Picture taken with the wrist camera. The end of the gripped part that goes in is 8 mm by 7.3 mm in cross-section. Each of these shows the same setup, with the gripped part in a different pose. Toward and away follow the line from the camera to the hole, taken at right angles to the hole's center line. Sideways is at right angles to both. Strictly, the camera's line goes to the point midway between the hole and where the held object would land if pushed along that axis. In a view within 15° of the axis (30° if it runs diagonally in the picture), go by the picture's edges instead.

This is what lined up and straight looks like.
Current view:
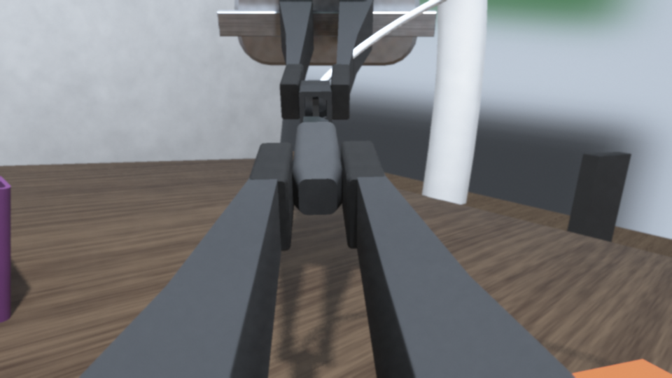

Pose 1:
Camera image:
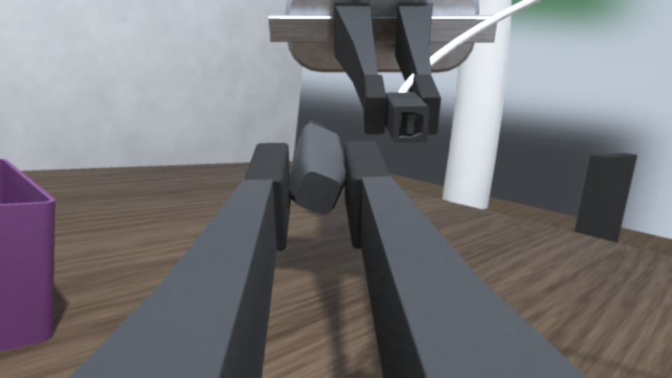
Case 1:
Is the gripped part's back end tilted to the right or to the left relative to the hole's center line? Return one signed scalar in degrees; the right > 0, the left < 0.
1

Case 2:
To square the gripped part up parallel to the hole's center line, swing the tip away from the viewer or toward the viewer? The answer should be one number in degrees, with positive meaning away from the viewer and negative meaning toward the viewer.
-3

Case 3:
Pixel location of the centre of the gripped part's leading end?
[316, 136]

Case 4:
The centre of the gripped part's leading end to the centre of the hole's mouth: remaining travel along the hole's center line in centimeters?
1.27 cm

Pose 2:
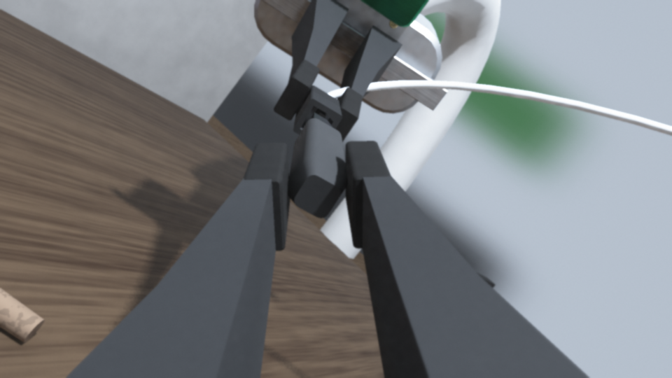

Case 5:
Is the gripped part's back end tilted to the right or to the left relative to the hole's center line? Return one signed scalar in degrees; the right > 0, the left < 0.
0

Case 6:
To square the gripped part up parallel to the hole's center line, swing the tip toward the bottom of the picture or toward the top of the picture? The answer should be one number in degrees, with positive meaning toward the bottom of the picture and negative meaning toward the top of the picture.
0

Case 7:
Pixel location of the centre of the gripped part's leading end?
[318, 129]

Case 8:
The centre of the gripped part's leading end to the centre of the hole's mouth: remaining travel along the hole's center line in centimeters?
Unclear when looking along the axis: probably 0.00 to 1.10 cm. A look from the side would settle it.

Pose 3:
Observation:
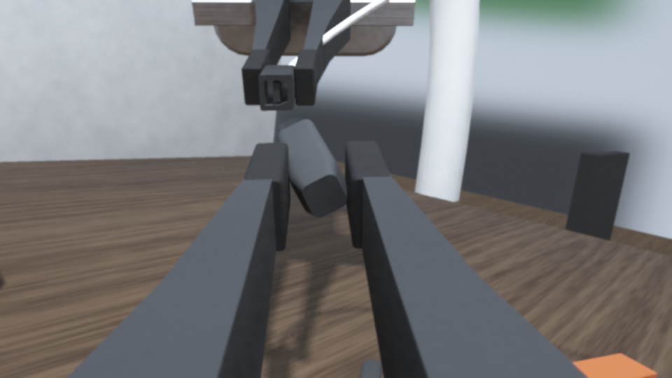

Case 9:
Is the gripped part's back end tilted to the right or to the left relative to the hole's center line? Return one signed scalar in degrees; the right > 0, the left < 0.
8

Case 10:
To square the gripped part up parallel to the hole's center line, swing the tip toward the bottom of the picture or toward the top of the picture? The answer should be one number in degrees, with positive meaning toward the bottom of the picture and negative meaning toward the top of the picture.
0

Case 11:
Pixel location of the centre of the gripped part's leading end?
[295, 130]

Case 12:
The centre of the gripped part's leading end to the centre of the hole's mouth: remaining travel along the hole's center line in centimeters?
Unclear when looking along the axis: probably 1.10 to 3.00 cm. A look from the side would settle it.

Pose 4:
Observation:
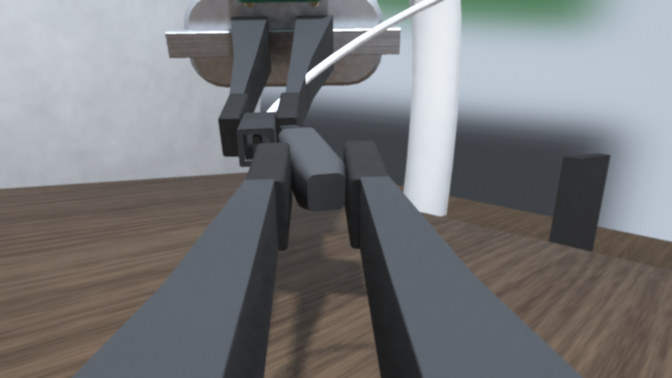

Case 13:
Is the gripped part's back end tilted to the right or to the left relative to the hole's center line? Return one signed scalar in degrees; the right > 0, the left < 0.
7

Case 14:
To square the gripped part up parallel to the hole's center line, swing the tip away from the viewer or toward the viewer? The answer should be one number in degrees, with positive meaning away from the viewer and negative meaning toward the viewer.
-4

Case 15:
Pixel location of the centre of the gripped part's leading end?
[292, 138]

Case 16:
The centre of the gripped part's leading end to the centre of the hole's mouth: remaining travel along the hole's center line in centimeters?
0.51 cm

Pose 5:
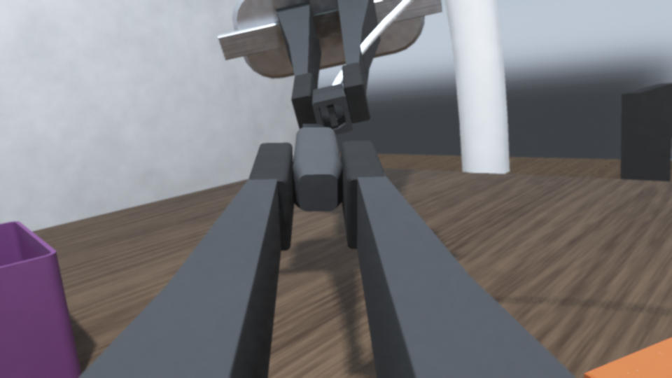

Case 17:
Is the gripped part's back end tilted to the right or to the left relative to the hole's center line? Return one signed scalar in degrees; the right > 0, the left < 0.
0

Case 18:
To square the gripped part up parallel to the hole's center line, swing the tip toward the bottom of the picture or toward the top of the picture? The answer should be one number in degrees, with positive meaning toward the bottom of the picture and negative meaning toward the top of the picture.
-3

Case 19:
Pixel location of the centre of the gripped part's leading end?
[315, 137]

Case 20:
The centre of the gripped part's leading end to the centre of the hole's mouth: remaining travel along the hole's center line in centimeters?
Unclear when looking along the axis: probably 0.40 to 2.20 cm. A look from the side would settle it.
